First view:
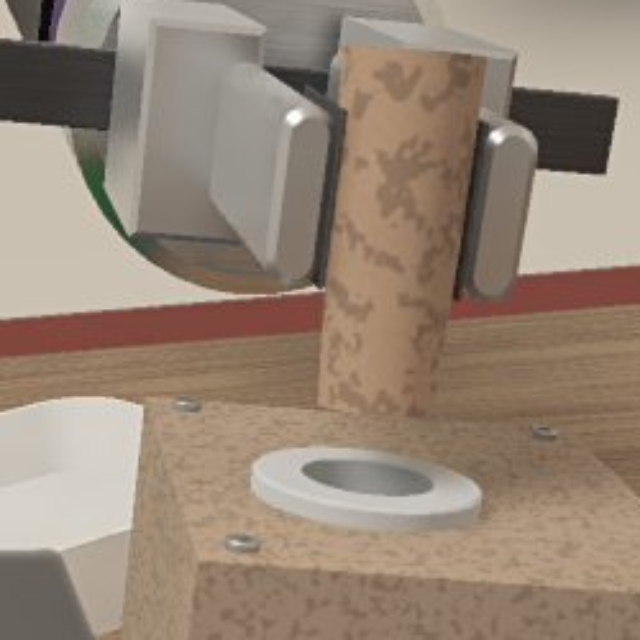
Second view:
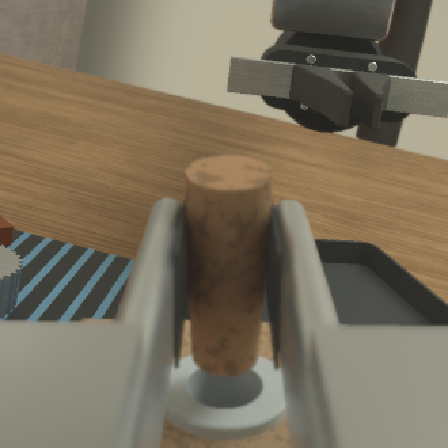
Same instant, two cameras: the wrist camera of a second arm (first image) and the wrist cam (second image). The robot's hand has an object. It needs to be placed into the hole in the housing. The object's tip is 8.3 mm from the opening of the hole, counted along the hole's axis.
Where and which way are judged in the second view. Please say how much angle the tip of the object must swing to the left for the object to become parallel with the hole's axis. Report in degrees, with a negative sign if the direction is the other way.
-1

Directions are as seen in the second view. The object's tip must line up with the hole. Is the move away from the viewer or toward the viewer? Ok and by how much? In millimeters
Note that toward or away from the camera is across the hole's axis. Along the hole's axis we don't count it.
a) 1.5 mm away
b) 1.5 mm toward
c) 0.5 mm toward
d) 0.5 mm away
a

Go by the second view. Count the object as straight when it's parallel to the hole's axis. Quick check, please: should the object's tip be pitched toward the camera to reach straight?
Yes

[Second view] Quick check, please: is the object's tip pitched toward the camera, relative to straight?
No
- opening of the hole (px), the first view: (367, 477)
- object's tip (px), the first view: (375, 408)
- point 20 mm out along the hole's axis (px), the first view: (391, 317)
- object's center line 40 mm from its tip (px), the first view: (412, 71)
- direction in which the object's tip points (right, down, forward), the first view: [-0.08, 0.96, 0.27]
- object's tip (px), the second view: (225, 353)
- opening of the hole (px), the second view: (224, 384)
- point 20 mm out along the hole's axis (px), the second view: (225, 300)
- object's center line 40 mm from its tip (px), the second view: (229, 181)
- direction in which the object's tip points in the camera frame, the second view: [-0.02, 0.95, 0.32]
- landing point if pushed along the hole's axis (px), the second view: (224, 388)
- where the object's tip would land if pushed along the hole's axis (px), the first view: (365, 473)
